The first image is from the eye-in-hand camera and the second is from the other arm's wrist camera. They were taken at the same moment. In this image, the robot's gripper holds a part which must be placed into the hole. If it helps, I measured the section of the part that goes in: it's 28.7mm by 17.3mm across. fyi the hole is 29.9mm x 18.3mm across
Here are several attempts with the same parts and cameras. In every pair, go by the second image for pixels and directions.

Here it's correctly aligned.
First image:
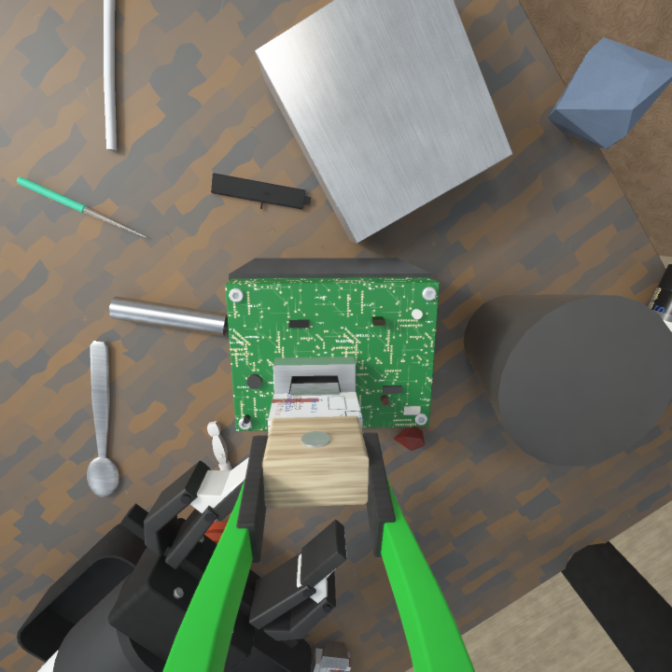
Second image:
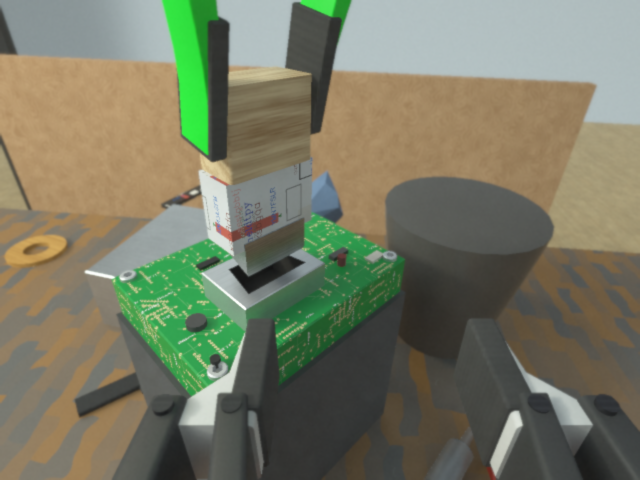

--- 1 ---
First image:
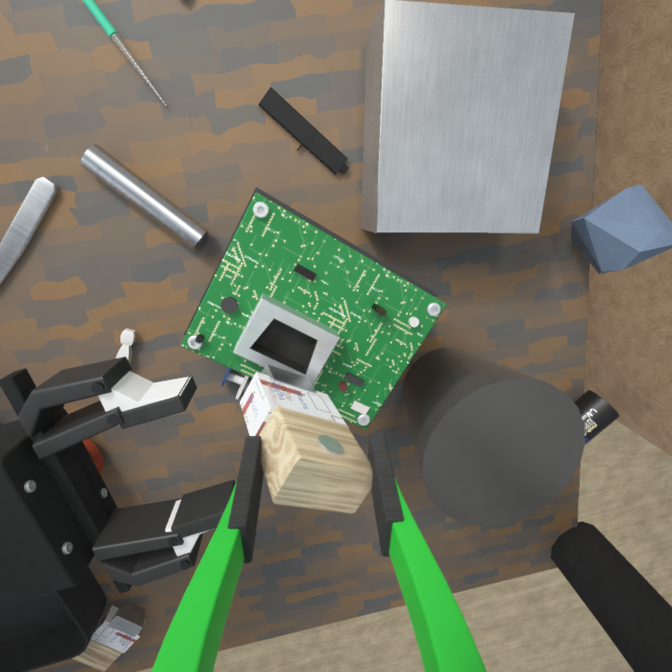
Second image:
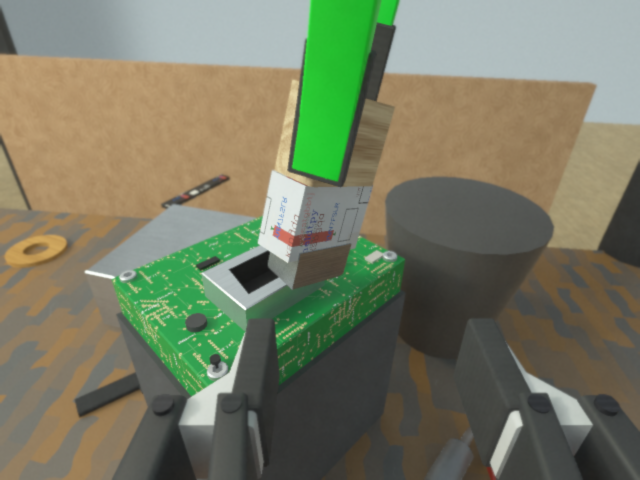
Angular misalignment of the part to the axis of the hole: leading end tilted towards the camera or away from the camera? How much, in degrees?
Towards, 11°
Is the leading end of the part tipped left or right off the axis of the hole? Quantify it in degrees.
Left, 13°
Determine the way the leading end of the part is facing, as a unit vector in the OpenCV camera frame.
[-0.23, 0.91, 0.33]

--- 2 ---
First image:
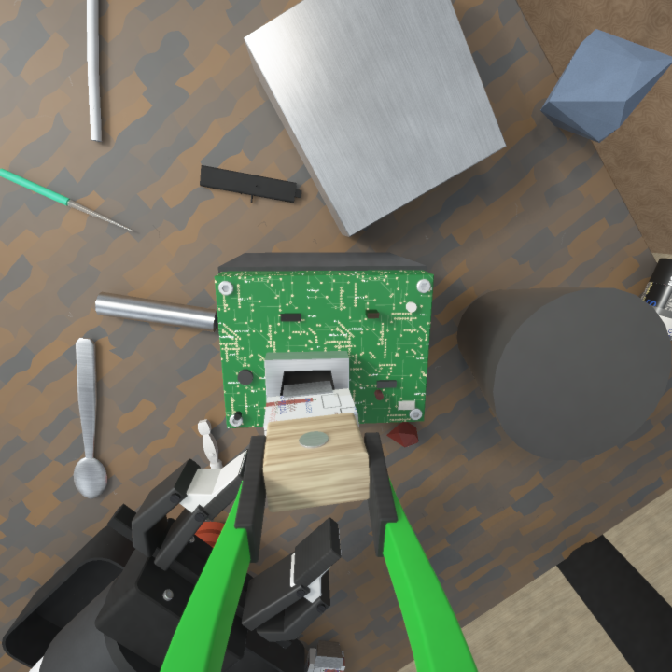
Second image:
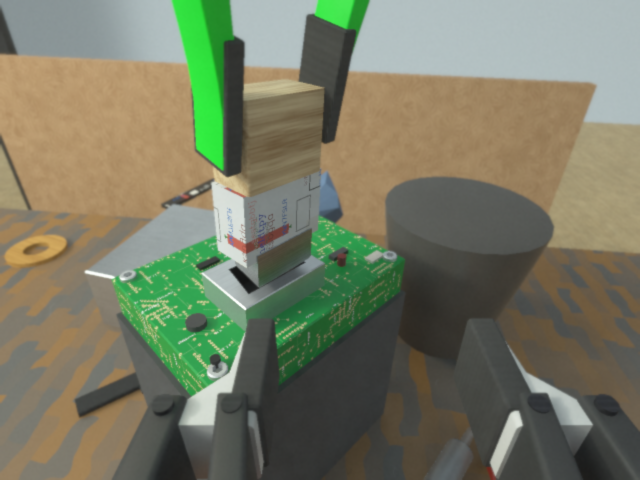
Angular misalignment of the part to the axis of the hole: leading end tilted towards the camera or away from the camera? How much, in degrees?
Towards, 1°
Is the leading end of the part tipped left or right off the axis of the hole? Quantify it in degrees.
Left, 2°
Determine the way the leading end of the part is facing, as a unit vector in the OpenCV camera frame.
[-0.06, 0.86, 0.51]

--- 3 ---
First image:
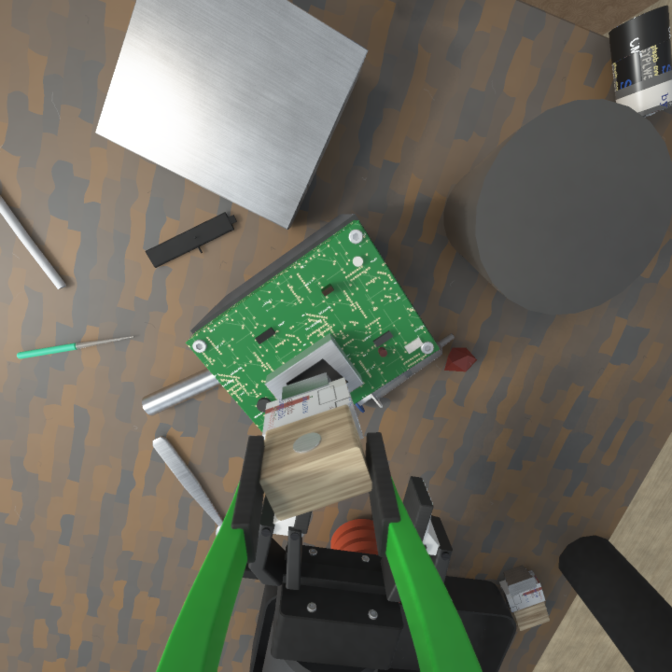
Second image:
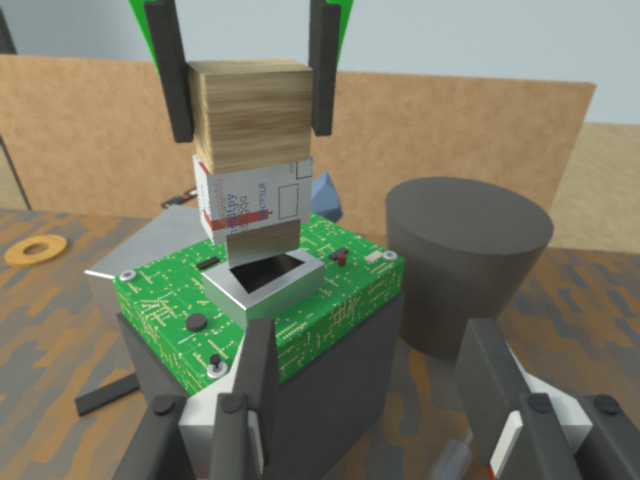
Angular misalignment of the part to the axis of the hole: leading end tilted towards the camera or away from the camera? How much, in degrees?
Away, 2°
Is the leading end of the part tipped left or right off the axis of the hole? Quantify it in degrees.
Left, 2°
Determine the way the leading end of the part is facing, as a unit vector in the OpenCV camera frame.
[-0.07, 0.83, 0.56]
